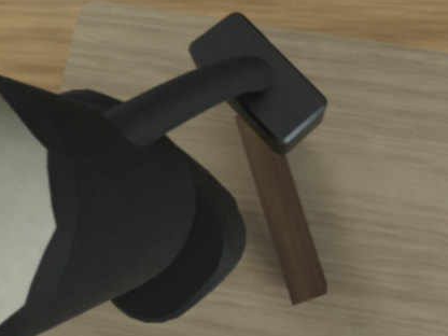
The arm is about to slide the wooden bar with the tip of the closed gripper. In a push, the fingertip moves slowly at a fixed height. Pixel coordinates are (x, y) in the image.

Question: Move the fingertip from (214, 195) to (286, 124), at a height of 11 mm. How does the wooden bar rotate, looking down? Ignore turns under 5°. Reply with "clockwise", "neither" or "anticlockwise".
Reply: clockwise
